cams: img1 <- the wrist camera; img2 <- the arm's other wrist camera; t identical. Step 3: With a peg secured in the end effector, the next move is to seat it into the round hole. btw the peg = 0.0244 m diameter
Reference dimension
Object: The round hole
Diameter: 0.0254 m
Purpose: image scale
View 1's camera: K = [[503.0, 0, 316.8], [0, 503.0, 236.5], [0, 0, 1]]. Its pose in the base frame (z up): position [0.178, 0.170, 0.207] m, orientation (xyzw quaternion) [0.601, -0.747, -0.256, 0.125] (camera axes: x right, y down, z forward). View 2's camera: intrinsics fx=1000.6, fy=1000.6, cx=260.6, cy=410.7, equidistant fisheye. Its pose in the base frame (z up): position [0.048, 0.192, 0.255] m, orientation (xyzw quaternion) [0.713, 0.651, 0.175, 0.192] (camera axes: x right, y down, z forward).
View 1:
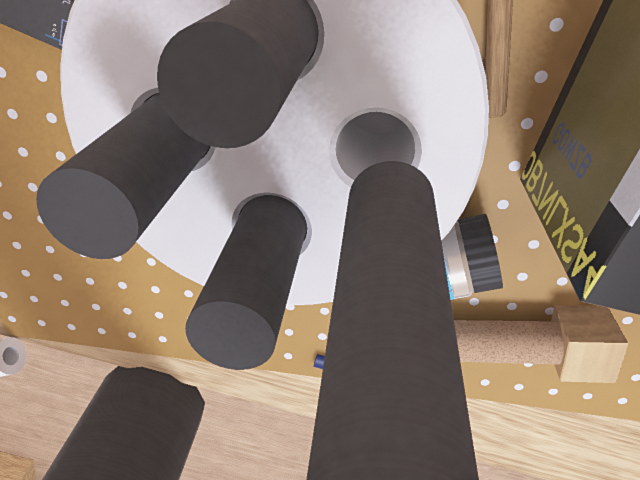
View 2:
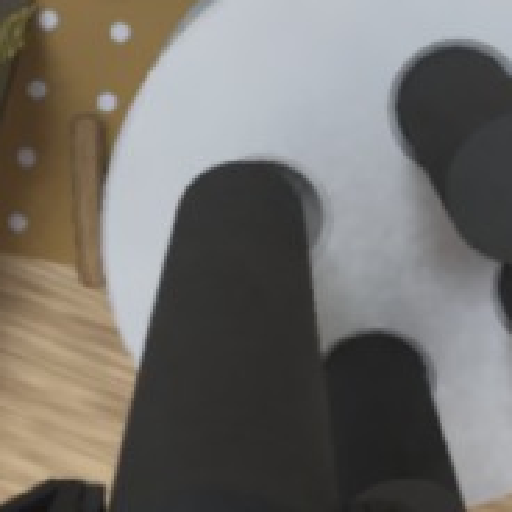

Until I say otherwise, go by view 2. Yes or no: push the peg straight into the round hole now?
No. Move the peg 5 mm to the right and 7 mm further from the camera. Then push it straight in.
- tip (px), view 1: [390, 200]
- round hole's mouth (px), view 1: [374, 152]
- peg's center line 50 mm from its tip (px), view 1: [391, 315]
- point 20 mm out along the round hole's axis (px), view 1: [373, 180]
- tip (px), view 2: [240, 223]
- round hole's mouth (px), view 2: [263, 221]
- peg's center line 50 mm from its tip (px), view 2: [233, 339]
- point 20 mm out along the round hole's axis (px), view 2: [263, 255]
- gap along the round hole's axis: 20 mm
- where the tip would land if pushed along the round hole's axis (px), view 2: [241, 191]
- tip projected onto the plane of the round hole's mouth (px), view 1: [390, 170]
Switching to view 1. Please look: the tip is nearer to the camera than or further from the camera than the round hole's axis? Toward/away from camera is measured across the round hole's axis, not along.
further
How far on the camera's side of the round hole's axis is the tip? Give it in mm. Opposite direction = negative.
-6
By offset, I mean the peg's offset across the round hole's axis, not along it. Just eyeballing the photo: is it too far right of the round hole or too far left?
It's too far right.
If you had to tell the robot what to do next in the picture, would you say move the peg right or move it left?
I'd say move it left.
